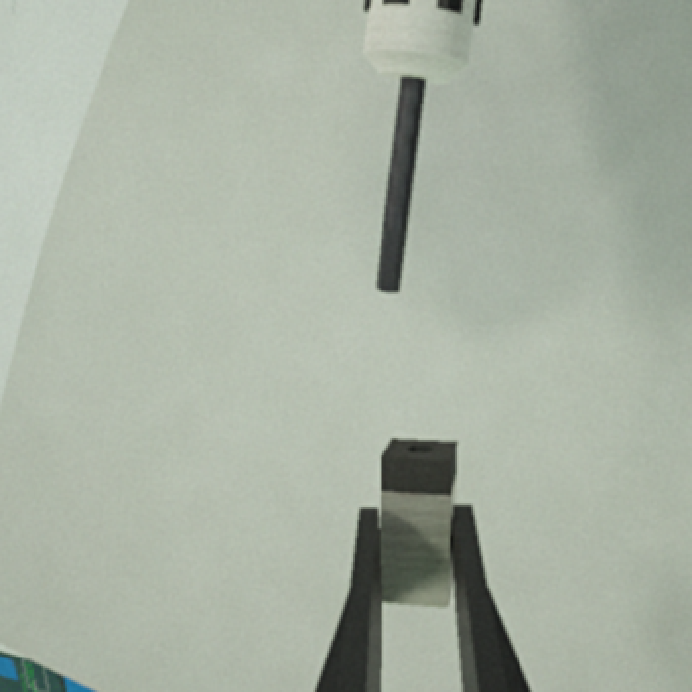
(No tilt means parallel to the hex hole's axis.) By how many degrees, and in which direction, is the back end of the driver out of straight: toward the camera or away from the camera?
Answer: 3.4°, toward the camera

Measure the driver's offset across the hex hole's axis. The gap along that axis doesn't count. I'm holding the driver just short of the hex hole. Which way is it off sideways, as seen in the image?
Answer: Left.

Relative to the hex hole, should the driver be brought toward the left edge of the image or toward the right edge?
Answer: It should be brought toward the right edge.

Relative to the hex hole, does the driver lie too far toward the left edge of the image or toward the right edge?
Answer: It lies too far toward the left edge.

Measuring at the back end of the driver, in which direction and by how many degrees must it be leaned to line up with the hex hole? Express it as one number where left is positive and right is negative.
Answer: +6.7°

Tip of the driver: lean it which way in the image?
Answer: Right
